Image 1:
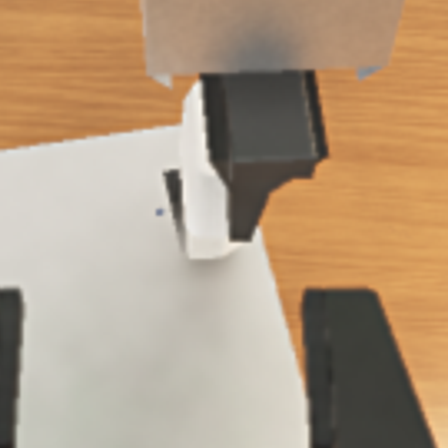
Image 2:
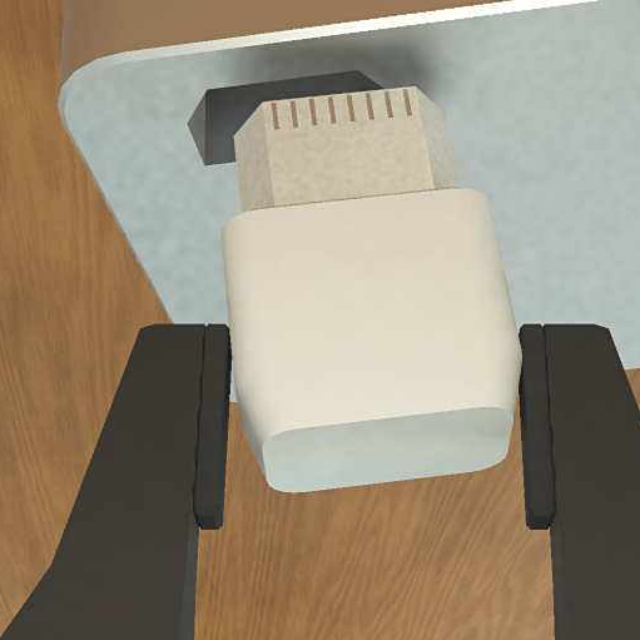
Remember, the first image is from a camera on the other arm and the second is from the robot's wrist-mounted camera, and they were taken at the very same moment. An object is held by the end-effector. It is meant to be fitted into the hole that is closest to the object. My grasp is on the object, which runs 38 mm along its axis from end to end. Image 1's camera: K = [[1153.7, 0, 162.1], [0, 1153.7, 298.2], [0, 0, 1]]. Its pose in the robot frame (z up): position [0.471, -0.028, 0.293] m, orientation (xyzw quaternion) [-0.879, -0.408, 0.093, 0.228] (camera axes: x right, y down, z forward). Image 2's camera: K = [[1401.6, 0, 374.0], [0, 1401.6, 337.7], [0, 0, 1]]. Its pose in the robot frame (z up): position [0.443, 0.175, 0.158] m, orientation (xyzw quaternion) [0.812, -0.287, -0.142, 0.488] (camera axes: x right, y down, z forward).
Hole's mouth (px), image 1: (198, 206)
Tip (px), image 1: (212, 214)
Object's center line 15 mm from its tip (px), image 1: (218, 182)
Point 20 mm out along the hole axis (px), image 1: (203, 157)
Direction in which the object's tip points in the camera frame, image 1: [-0.05, 0.41, 0.91]
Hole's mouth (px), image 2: (293, 118)
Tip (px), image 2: (340, 130)
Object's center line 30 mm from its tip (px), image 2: (377, 376)
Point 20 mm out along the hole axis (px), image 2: (297, 273)
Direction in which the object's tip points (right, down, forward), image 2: [-0.13, -0.86, 0.50]
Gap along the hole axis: 4.0 mm
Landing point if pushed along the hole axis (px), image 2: (338, 100)
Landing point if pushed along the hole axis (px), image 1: (211, 224)

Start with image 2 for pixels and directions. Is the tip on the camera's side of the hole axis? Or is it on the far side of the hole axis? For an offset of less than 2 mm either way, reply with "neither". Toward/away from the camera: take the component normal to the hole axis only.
Camera's side

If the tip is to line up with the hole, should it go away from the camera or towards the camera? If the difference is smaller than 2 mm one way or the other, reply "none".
Away

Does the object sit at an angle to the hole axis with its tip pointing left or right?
Left

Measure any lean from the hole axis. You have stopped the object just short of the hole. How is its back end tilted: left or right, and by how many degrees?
Right, 4.6°

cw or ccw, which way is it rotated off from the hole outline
cw

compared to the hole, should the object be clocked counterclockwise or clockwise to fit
counterclockwise

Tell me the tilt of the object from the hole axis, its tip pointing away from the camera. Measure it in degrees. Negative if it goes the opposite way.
1.2

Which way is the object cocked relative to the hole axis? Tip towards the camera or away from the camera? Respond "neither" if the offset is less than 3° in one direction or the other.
neither

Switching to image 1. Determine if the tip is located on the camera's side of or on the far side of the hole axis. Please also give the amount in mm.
Camera's side, 4.5 mm

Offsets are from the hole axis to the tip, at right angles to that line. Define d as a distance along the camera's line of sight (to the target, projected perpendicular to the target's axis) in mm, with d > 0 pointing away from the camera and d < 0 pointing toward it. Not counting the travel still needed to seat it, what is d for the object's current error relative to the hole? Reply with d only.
-4.5
